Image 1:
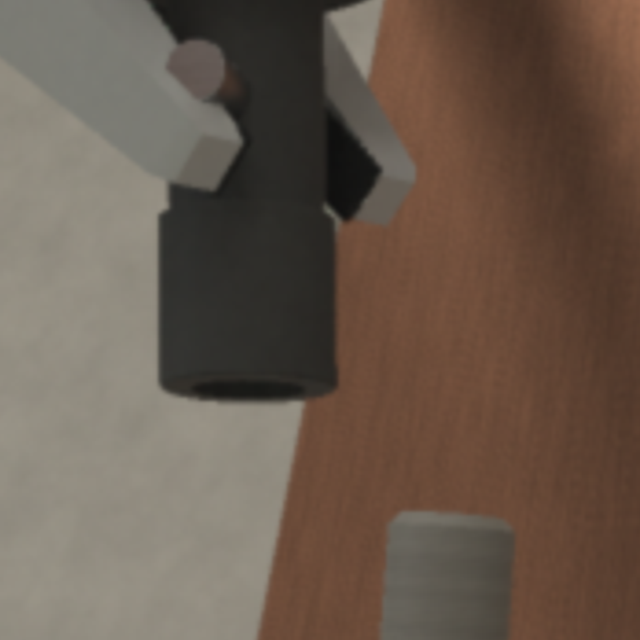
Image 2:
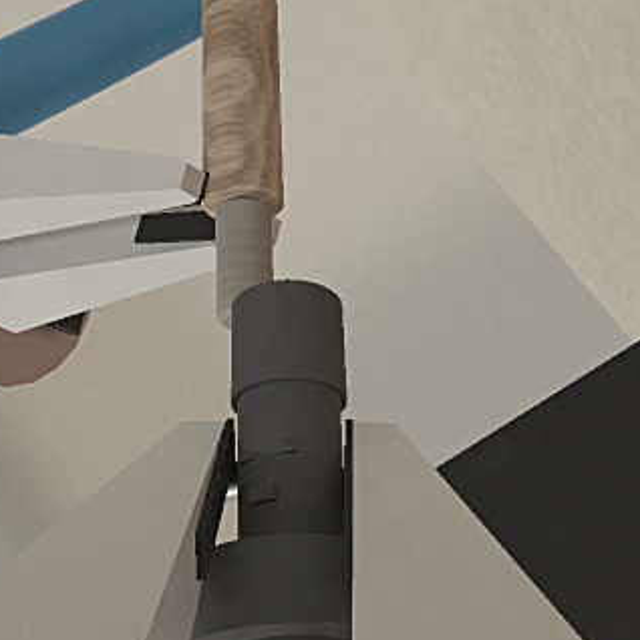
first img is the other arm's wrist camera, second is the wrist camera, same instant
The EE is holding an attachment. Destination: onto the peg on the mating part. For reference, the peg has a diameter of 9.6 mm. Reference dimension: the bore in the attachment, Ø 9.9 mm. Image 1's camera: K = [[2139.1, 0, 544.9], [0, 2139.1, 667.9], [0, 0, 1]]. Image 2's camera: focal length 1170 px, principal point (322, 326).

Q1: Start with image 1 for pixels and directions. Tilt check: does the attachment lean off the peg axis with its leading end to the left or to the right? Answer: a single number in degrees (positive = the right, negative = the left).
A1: 4

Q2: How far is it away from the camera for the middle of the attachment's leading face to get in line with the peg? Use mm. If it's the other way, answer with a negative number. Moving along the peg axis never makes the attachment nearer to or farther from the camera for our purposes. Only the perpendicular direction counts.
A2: -26

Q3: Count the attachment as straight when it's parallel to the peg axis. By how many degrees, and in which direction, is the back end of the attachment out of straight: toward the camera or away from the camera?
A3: 4°, away from the camera

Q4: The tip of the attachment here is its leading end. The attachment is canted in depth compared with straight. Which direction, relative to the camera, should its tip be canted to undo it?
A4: Away from the camera

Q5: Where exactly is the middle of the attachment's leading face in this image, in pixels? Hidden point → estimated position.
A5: (248, 389)

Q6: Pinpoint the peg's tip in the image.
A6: (453, 515)

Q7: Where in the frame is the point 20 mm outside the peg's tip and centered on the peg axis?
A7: (471, 250)

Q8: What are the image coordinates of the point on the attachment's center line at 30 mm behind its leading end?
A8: (246, 47)

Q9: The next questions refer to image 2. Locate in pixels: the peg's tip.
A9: (245, 323)

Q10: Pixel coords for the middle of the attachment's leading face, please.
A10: (287, 306)

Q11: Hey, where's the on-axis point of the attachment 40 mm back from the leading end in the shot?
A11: (293, 591)

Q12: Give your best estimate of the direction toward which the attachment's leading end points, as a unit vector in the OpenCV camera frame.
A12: [-0.03, -0.88, 0.48]

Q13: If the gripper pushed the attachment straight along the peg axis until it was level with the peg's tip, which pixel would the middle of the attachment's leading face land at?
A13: (284, 237)

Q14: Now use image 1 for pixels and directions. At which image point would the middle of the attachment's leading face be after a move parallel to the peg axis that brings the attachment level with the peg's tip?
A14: (240, 514)
